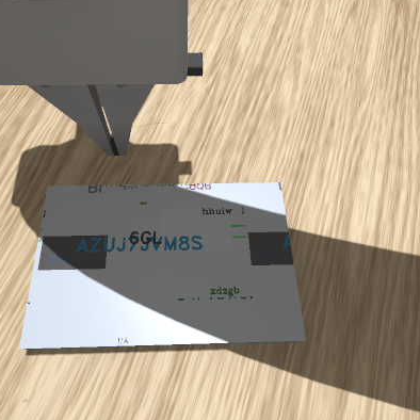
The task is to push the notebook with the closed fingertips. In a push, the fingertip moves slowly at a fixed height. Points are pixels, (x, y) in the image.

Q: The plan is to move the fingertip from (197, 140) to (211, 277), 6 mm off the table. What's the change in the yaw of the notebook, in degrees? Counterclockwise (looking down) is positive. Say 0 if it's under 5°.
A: -26
